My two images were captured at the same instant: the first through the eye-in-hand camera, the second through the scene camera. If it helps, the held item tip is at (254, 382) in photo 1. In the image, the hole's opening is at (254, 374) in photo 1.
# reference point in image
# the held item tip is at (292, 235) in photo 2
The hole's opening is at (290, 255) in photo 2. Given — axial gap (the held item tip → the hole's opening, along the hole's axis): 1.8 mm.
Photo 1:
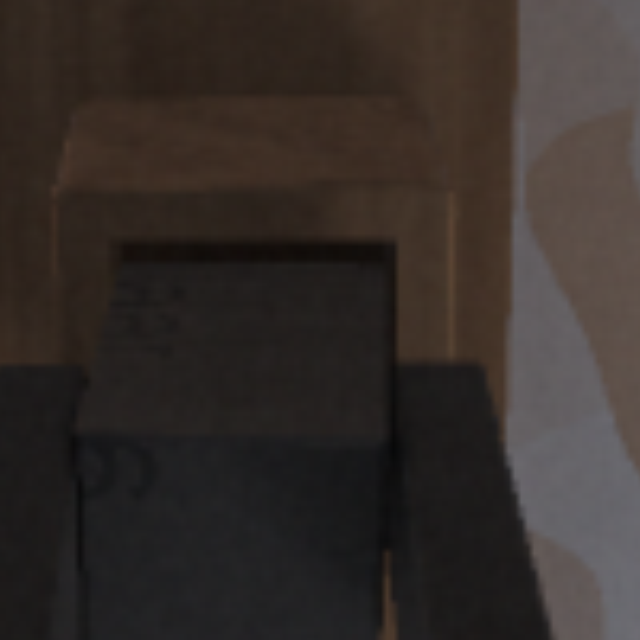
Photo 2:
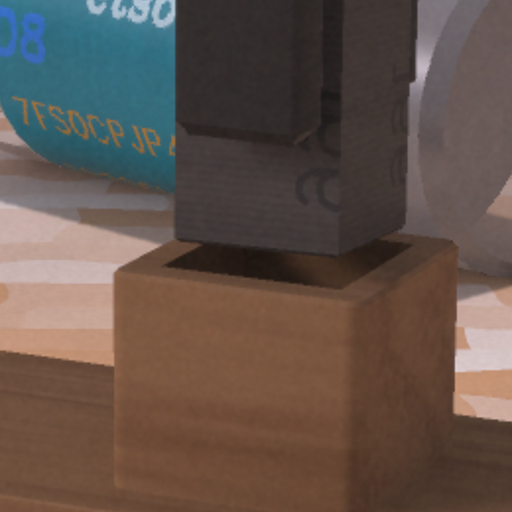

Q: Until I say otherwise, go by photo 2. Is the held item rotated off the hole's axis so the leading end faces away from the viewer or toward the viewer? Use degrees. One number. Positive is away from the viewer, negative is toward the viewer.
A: -3
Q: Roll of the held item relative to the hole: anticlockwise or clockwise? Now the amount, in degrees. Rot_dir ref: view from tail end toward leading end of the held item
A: 0°
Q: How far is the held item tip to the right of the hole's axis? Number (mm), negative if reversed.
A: 0
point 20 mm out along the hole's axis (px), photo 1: (257, 516)
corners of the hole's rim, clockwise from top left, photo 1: (109, 240), (397, 238), (393, 502), (116, 504)
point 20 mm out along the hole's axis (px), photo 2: (293, 23)
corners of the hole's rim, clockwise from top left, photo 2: (160, 266), (244, 222), (415, 244), (341, 289)
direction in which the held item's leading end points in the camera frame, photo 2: [-0.05, 0.98, 0.20]
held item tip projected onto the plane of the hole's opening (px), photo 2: (292, 255)
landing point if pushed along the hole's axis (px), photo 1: (254, 371)
